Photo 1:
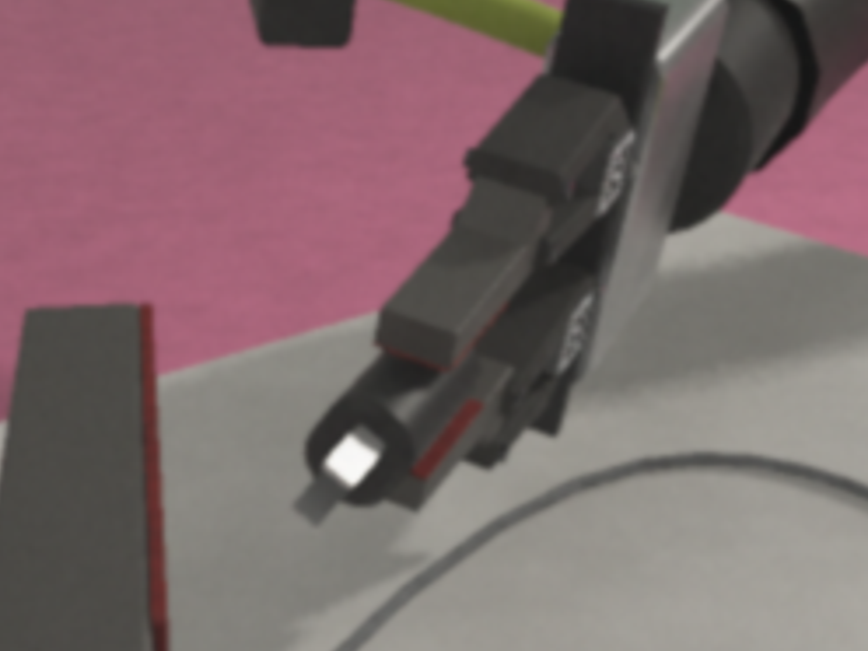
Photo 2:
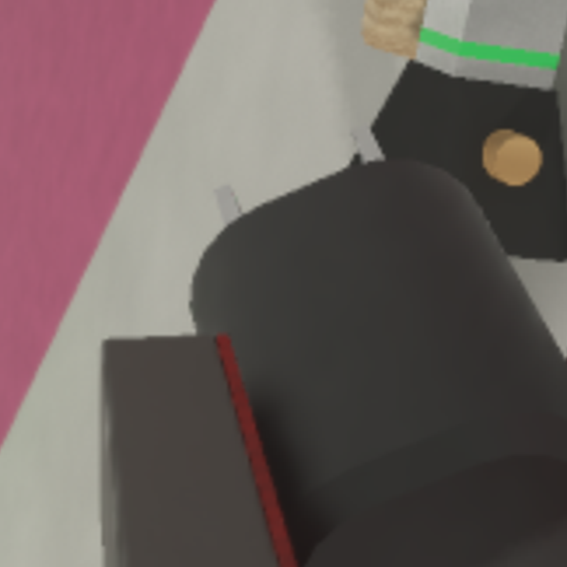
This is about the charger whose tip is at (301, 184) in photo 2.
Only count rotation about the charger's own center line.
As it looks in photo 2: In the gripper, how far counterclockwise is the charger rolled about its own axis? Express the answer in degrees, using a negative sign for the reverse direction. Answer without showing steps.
24

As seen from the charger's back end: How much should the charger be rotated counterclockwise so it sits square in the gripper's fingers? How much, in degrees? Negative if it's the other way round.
-24
